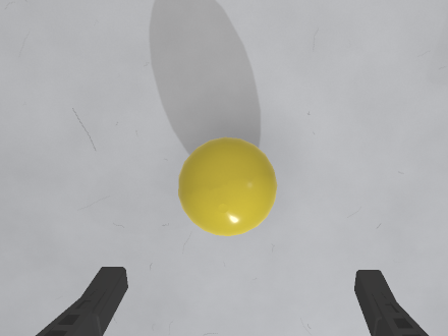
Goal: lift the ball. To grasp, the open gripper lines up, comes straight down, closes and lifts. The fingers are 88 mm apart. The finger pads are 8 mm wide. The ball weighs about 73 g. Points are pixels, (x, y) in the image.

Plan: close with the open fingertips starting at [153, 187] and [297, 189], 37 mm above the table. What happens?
It's held firmly, and lifts cleanly.
